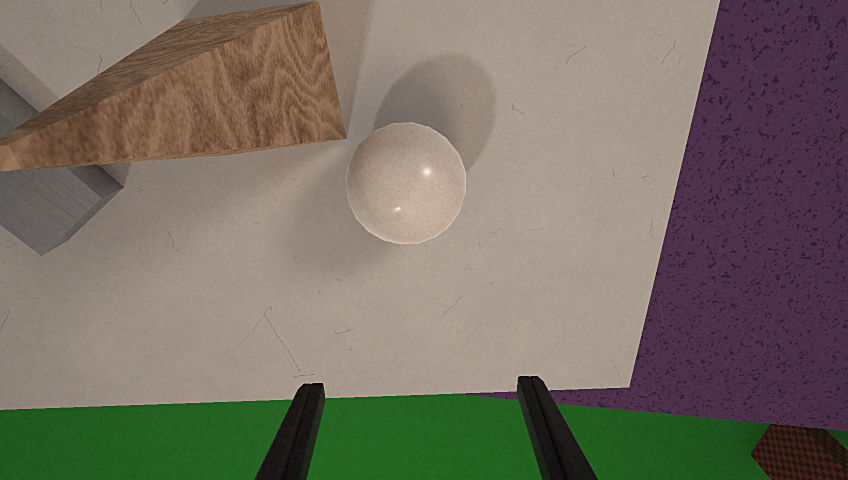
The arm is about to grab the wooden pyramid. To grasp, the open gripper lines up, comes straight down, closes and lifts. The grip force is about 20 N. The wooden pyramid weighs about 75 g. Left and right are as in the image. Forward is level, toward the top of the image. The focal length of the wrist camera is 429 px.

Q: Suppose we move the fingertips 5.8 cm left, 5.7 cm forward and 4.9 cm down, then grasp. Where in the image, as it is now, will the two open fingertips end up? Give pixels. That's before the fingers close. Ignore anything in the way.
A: [98, 65] and [256, 62]

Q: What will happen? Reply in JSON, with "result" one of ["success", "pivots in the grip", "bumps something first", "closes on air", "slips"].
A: {"result": "success"}
